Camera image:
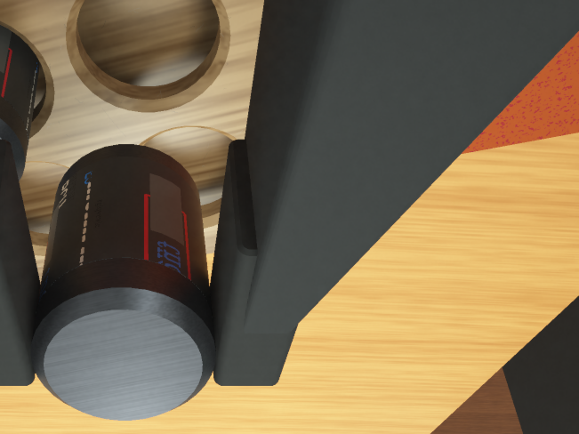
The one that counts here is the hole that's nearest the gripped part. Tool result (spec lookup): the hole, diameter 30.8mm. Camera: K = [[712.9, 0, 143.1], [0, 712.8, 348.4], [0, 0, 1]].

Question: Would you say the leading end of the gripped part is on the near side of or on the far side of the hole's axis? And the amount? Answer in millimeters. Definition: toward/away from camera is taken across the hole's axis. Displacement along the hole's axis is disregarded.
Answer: 4.2 mm to the far side

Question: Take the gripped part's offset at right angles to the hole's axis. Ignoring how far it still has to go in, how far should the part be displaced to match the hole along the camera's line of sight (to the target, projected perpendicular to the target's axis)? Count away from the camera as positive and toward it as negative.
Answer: -4.2 mm

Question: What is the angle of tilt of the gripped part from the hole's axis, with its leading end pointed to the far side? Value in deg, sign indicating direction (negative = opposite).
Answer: 10.6

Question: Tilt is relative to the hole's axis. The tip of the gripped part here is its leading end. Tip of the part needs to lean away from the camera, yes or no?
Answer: No
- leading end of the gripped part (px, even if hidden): [127, 204]
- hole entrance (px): [148, 43]
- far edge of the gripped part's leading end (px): [127, 253]
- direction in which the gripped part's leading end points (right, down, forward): [0.00, -0.70, 0.72]
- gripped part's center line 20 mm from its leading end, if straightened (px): [126, 289]
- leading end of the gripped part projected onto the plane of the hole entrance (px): [131, 60]
